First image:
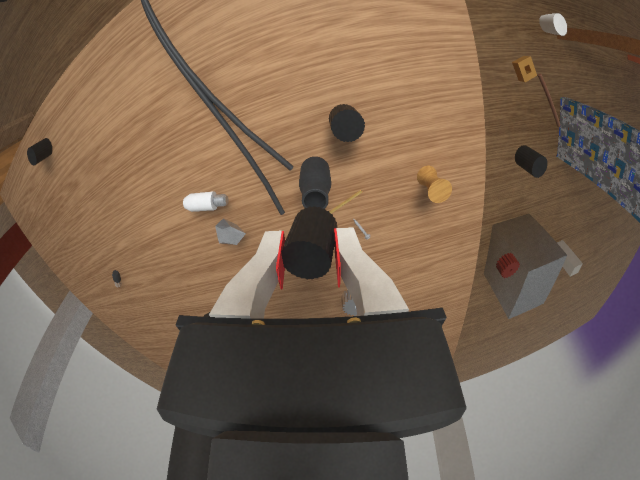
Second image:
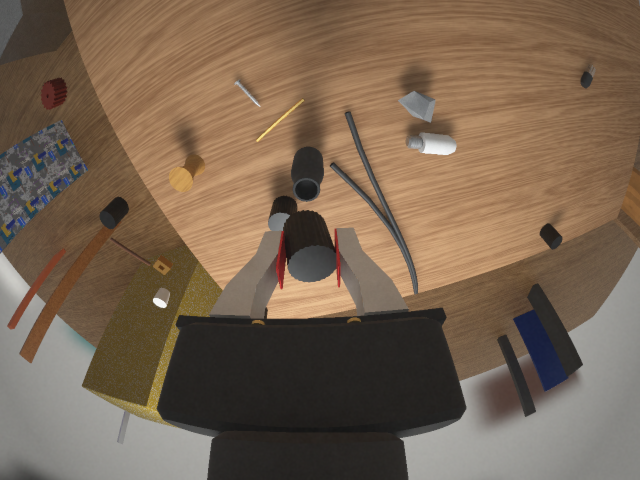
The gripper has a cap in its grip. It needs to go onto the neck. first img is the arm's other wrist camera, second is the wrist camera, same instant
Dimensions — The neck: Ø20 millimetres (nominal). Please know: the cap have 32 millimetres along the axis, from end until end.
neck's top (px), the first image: (315,201)
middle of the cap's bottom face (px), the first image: (315,225)
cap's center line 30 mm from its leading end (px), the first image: (306,258)
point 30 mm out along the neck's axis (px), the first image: (315,224)
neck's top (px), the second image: (306,190)
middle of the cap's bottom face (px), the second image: (304,228)
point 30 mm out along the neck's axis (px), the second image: (305,212)
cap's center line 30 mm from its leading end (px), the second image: (312,262)
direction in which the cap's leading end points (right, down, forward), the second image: [-0.19, -0.62, 0.76]
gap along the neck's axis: 39 mm
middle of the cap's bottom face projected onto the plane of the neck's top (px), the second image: (306,196)
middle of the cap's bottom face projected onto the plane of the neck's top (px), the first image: (315,194)
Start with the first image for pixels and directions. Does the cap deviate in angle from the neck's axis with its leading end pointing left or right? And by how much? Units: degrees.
right, 10°
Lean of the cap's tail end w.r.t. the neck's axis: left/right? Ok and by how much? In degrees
left, 10°
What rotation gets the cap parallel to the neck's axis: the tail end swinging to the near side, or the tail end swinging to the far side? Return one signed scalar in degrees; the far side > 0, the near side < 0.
0
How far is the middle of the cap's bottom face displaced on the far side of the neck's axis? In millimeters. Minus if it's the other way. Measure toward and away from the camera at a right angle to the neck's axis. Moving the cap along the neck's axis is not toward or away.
-6
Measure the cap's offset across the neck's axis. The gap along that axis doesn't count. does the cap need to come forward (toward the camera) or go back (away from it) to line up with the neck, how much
back, 6 mm
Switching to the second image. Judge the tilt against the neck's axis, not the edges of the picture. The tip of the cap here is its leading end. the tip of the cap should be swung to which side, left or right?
right
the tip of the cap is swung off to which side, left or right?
left
